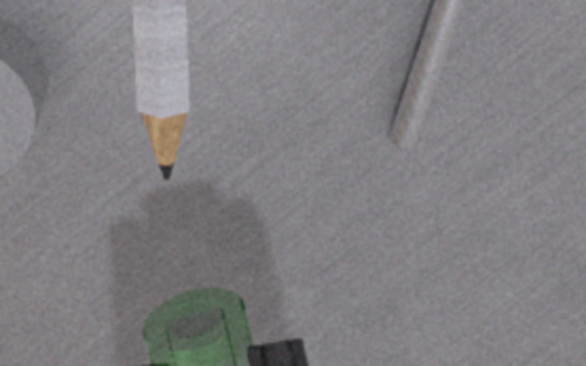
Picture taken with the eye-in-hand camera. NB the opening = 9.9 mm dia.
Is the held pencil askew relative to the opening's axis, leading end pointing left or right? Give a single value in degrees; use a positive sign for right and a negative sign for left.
-11

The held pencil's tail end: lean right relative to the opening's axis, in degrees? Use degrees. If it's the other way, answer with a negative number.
11

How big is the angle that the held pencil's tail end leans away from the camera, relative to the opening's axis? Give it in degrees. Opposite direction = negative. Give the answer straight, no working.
-6

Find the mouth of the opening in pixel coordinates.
[194, 317]

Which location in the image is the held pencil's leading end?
[166, 179]

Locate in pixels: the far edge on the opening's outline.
[190, 302]

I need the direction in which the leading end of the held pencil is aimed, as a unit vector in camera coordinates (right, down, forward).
[-0.01, 0.93, 0.35]

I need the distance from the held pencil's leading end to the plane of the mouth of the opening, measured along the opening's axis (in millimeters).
25 mm

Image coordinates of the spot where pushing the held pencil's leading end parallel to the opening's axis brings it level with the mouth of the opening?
[201, 314]

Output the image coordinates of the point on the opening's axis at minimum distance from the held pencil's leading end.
[159, 182]
